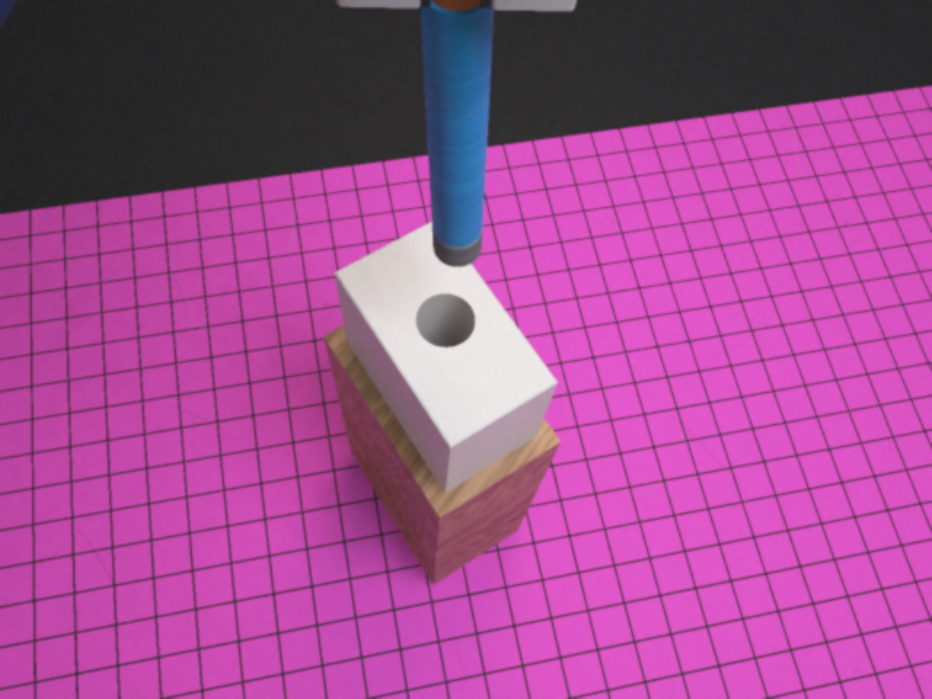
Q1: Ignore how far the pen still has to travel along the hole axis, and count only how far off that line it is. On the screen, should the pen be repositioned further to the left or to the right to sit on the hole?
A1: It should be repositioned further to the left.
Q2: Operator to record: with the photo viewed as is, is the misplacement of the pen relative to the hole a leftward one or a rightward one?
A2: Rightward
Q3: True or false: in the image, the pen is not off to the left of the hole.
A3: True
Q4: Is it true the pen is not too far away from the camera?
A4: Yes
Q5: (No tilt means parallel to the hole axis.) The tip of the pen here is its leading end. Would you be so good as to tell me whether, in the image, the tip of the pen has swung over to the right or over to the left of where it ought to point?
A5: It has swung 2° over to the right.
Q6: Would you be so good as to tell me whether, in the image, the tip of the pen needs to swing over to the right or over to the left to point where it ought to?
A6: It needs to swing 2° over to the left.
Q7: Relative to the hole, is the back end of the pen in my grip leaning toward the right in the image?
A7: No
